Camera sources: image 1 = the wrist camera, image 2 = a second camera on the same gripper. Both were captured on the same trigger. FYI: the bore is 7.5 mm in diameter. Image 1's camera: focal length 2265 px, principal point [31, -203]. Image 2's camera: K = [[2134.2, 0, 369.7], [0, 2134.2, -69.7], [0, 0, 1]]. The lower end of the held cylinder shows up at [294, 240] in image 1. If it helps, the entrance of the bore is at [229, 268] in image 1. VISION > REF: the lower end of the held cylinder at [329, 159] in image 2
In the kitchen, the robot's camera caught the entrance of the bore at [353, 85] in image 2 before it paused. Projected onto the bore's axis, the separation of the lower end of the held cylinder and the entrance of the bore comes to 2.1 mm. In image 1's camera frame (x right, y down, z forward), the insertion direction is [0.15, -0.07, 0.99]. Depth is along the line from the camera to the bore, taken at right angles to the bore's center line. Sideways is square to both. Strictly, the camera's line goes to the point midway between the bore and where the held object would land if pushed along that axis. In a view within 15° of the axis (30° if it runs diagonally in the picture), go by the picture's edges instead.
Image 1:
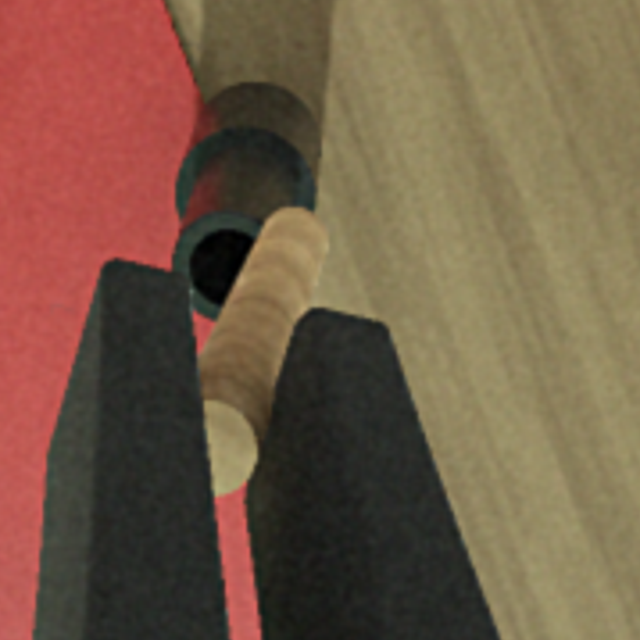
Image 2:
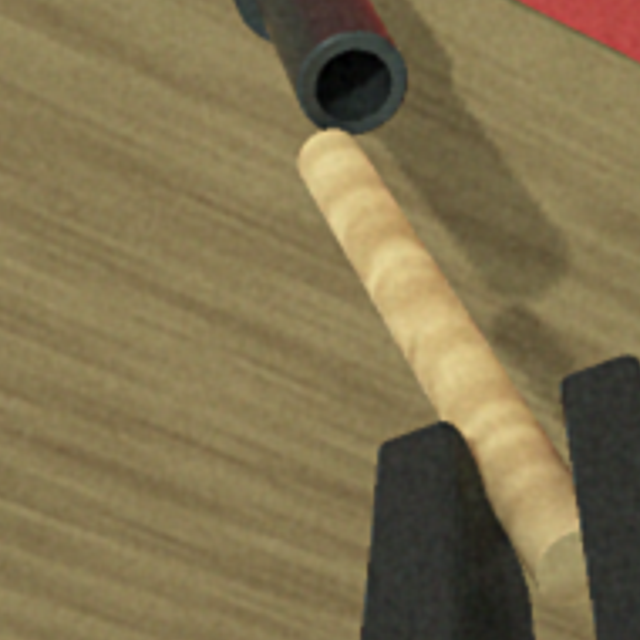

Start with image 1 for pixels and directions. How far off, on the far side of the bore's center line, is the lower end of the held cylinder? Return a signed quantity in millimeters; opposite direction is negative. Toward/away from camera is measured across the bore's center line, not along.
-4
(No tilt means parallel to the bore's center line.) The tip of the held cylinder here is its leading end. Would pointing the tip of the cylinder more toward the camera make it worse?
No
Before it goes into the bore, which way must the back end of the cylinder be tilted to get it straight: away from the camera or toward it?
The back end must be tilted 3° away from the camera.
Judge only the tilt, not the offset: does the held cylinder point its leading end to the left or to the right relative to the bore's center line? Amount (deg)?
3 degrees right
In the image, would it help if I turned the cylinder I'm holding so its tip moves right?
No
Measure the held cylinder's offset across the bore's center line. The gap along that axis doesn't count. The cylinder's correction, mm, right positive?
-5 mm
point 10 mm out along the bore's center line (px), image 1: [222, 299]
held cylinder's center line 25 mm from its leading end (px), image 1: [268, 304]
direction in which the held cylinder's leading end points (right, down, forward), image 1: [0.20, -0.01, 0.98]
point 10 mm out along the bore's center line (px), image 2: [375, 129]
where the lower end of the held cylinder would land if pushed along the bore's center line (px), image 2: [325, 149]
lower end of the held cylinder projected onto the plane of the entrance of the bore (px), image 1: [295, 234]
